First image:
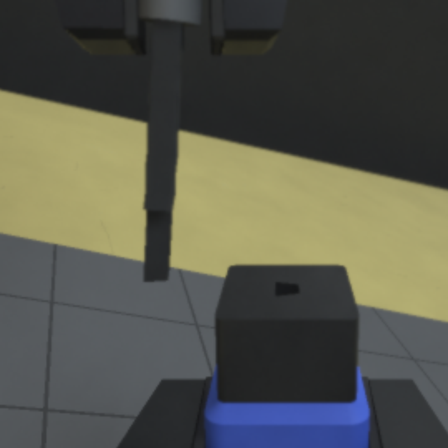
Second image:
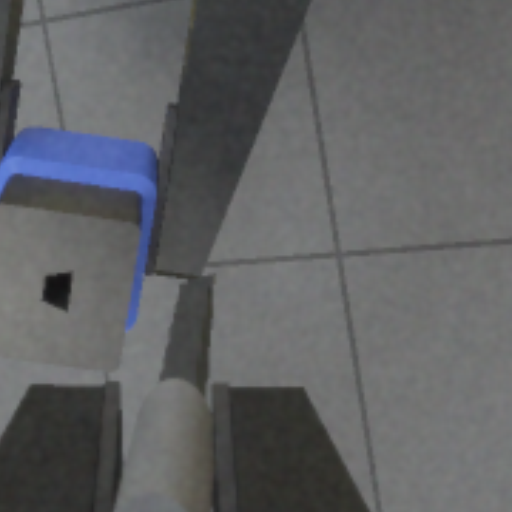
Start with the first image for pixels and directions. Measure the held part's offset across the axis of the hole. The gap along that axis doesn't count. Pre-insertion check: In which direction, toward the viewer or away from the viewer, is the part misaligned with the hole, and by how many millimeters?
Toward the viewer, 2 mm
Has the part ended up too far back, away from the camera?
No
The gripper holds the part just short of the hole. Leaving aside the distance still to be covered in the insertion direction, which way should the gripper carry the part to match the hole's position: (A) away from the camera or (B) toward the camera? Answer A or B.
A
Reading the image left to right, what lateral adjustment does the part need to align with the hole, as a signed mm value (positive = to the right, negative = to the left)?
+16 mm
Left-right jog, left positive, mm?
-16 mm
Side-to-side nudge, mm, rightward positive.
16 mm
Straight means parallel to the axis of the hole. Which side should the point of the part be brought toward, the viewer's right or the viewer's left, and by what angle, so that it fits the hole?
The viewer's right, 5.6°
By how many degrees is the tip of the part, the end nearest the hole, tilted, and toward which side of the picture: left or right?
5.6° to the left
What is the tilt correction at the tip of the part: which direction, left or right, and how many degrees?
Right, 5.6°
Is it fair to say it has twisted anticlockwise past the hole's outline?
Yes
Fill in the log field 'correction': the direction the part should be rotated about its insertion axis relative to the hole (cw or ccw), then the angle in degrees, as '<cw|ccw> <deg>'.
cw 8.2
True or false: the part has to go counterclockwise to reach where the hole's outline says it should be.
False.
